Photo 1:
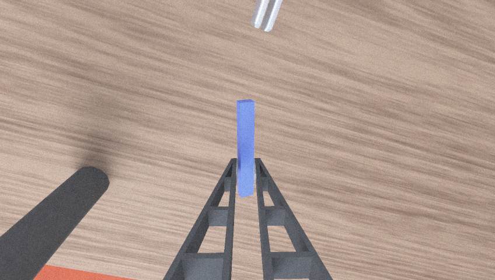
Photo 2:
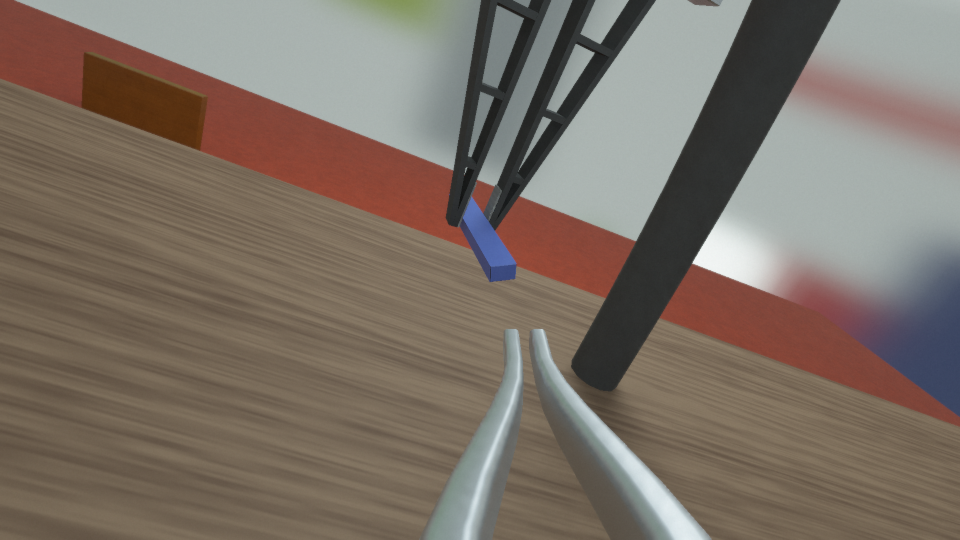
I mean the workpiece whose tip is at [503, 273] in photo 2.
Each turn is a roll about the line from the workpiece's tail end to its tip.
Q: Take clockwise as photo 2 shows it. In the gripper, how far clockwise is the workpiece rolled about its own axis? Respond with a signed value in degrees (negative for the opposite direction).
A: -20.8
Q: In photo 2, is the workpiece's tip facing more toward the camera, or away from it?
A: Toward
